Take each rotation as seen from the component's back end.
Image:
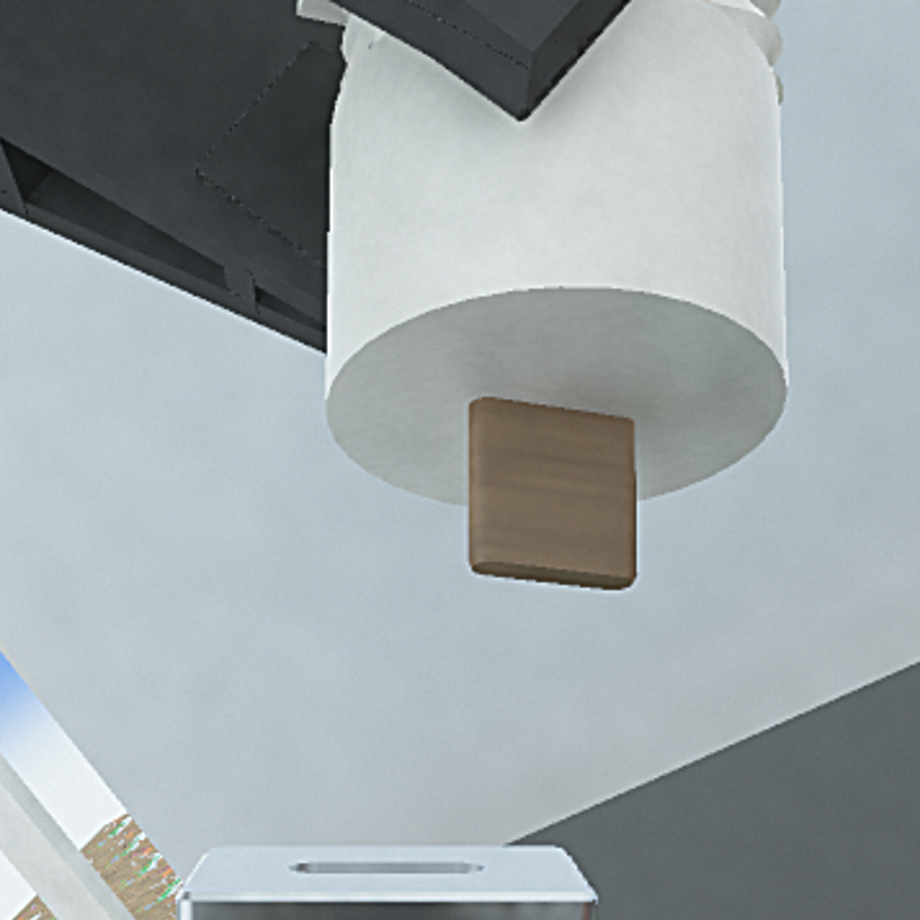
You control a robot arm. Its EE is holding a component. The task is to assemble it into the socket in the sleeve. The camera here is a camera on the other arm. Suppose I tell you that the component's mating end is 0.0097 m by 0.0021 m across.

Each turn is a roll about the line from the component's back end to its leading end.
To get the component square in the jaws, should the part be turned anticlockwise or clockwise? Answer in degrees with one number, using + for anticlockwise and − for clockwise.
-15.1
